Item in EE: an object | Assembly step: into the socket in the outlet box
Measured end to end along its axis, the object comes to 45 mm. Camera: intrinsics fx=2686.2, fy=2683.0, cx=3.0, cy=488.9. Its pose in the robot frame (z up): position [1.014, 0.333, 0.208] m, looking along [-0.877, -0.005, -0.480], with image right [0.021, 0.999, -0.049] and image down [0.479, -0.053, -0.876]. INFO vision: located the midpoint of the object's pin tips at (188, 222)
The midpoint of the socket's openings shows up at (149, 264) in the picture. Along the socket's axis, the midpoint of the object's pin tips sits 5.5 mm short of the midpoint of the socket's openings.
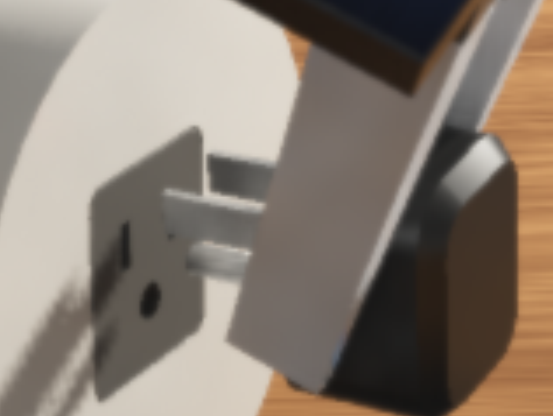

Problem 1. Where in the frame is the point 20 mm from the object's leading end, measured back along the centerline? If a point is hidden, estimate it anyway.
(314, 248)
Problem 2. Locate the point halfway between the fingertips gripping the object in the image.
(336, 276)
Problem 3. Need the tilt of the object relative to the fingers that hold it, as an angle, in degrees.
66
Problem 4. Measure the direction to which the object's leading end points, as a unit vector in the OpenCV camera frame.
[-0.84, -0.23, 0.50]
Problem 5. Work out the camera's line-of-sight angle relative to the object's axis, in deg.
63
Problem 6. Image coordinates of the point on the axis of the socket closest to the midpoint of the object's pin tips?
(182, 271)
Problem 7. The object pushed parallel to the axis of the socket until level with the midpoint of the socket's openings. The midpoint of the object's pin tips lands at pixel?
(155, 215)
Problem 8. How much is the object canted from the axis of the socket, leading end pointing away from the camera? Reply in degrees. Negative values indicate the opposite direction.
-1
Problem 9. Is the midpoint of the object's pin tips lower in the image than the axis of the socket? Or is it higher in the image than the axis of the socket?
Higher
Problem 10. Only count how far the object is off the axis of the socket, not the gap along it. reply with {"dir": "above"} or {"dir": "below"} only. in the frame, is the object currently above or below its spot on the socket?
{"dir": "above"}
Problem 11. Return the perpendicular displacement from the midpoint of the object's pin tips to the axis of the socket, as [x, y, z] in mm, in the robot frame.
[1.7, -1.2, -6.9]
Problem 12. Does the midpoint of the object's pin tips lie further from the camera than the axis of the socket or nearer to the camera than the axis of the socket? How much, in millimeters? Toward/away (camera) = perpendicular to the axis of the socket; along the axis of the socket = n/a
1.3 mm nearer
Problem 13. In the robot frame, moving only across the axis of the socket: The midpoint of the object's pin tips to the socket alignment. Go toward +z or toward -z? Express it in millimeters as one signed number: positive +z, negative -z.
-6.9
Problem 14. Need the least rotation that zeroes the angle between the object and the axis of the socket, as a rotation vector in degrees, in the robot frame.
[0, 0, -1]
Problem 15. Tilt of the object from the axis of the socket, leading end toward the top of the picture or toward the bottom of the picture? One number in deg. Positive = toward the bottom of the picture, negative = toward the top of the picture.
0
